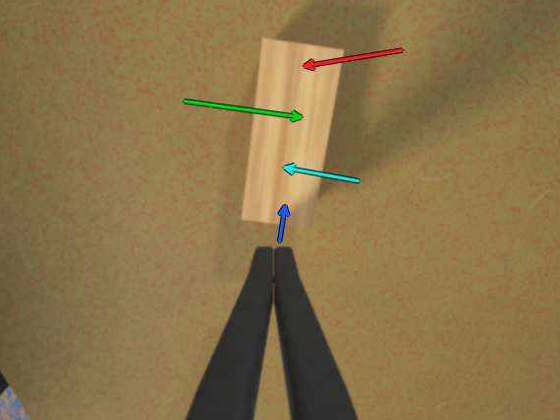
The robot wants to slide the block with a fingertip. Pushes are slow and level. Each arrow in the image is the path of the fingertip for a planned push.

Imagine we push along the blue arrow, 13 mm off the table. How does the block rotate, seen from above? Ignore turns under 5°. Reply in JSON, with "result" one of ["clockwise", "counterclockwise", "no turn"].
{"result": "no turn"}
